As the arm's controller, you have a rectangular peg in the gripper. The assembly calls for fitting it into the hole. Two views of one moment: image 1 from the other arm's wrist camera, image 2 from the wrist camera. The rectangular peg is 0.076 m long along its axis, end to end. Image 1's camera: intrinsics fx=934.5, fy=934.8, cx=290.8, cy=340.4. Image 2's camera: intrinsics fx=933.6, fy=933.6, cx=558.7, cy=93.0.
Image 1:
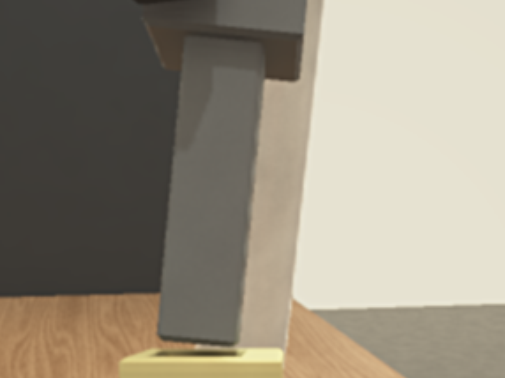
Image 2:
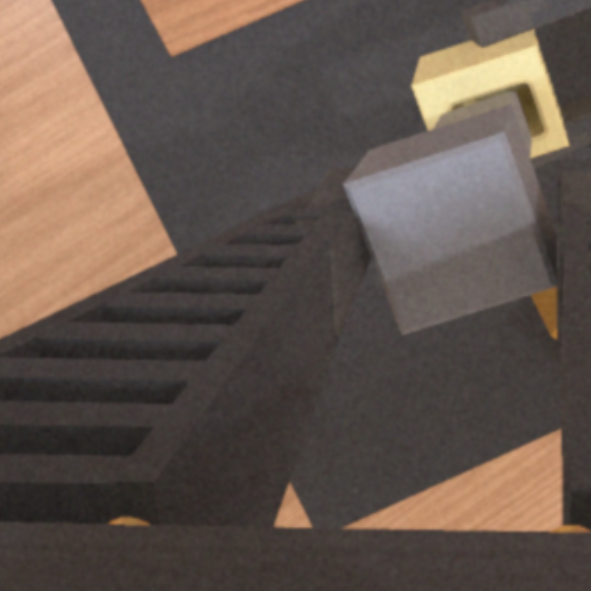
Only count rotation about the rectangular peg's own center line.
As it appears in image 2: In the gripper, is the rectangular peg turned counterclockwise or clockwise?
Counterclockwise

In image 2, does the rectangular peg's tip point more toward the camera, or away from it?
Away
